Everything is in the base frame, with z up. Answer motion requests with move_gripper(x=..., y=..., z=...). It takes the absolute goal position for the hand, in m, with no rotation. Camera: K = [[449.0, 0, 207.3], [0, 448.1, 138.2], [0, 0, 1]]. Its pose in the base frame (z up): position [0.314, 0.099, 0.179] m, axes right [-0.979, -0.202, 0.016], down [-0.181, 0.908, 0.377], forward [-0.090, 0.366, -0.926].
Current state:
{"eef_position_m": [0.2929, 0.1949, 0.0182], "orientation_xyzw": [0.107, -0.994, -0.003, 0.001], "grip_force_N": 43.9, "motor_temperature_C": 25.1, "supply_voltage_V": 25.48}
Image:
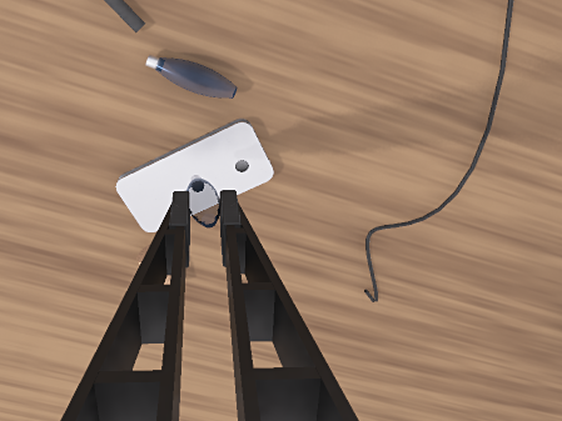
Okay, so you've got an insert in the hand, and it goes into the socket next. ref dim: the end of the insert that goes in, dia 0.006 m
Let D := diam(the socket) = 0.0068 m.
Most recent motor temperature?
25.1 C
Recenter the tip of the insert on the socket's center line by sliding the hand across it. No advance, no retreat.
move_gripper(x=0.2684, y=0.1936, z=0.0182)
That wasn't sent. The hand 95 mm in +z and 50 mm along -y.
move_gripper(x=0.2929, y=0.1449, z=0.1132)
